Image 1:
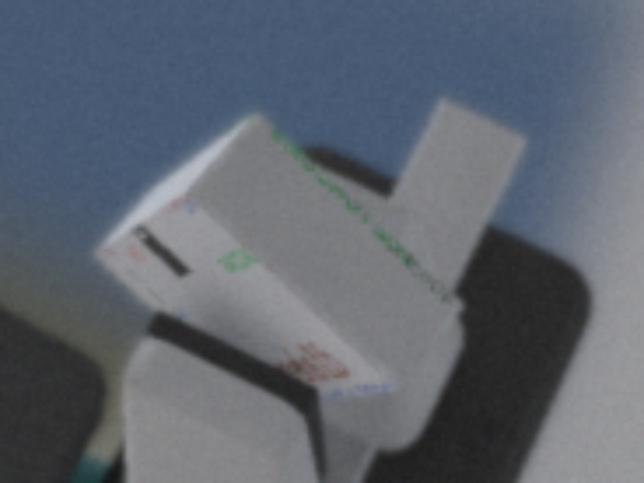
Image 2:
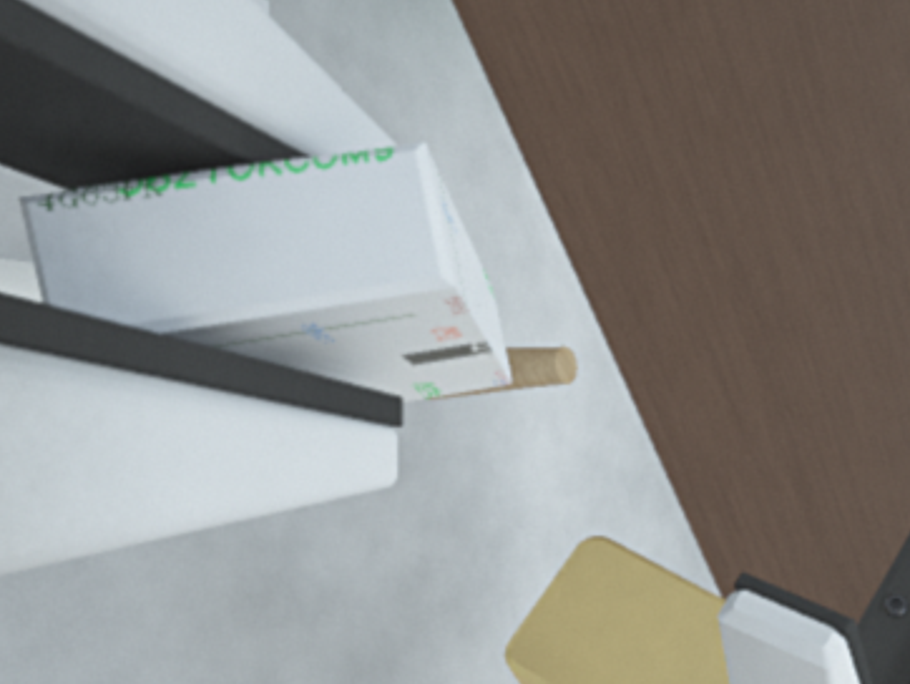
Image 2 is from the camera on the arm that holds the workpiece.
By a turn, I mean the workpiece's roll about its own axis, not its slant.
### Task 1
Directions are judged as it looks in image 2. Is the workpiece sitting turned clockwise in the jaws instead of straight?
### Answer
No

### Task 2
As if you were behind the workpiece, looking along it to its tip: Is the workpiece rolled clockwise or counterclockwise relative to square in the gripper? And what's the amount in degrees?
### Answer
Counterclockwise, 12 degrees
